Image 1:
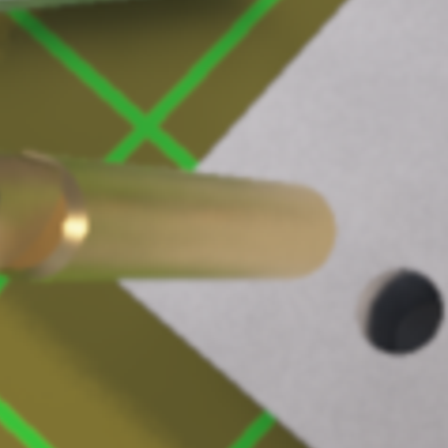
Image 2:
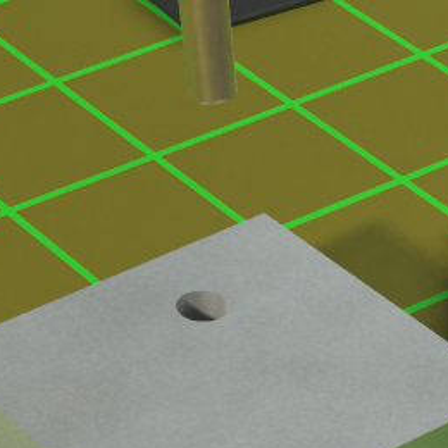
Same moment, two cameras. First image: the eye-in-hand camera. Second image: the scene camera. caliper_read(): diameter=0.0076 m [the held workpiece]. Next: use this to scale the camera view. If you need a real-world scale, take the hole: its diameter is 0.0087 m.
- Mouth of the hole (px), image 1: (400, 311)
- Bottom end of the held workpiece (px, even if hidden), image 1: (295, 231)
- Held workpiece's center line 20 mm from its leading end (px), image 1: (168, 224)
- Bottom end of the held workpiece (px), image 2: (213, 98)
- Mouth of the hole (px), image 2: (202, 306)
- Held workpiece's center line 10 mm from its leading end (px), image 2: (207, 35)
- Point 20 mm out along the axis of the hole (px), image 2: (206, 201)
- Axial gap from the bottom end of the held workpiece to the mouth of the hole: 38 mm
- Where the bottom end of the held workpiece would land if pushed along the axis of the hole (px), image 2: (206, 301)
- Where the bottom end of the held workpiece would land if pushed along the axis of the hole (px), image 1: (385, 308)

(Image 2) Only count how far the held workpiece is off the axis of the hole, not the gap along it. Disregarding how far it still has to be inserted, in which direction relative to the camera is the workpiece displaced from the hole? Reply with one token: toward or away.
away

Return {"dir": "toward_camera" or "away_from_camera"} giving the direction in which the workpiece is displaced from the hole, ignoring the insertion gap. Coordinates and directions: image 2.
{"dir": "away_from_camera"}

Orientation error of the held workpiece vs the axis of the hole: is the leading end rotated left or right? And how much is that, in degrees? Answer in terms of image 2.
8° right

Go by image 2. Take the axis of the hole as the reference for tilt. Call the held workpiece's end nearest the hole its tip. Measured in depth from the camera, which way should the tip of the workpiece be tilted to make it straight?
Away from the camera

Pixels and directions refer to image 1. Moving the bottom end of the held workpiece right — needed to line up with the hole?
Yes
